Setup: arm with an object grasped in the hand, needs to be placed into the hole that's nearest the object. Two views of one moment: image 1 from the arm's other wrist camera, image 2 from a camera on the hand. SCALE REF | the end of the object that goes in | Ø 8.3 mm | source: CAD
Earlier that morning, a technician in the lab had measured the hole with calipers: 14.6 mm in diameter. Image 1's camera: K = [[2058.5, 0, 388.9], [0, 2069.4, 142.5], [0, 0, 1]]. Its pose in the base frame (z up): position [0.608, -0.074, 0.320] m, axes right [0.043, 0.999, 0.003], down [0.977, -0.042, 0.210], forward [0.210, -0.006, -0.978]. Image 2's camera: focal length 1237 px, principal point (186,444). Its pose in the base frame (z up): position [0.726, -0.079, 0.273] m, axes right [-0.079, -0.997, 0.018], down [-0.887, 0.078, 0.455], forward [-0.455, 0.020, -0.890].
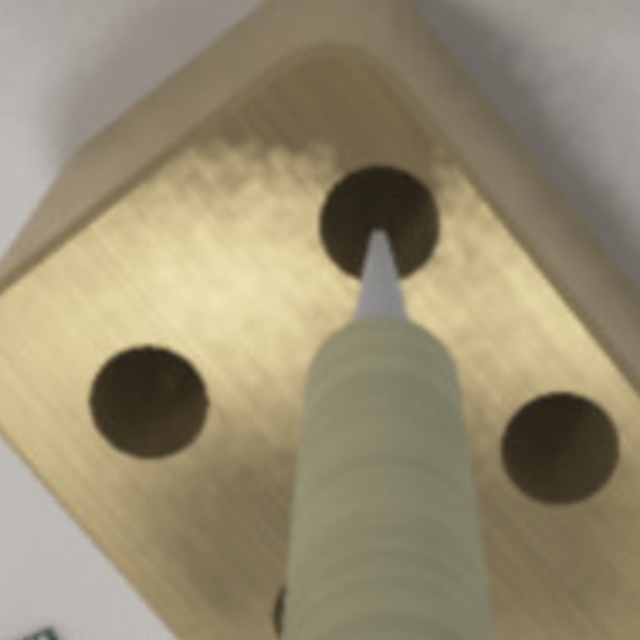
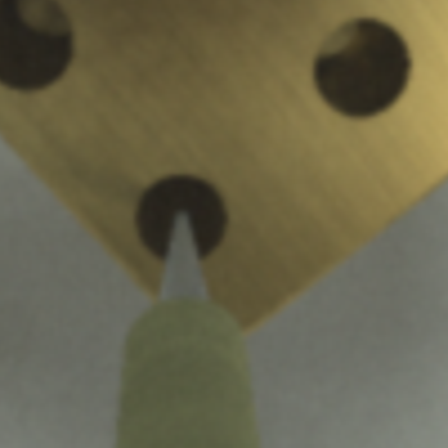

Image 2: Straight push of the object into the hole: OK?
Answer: Yes. It's lined up and straight, so guide it straight in.
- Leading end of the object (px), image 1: (379,237)
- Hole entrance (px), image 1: (379,225)
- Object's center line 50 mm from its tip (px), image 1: (382,373)
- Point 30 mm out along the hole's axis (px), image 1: (379,297)
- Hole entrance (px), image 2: (181,219)
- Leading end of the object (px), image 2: (181,217)
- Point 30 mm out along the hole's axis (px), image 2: (184,284)
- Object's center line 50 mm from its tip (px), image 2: (184,339)
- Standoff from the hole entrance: 2.0 mm
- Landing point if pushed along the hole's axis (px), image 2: (181,213)
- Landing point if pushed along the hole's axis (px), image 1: (379,233)
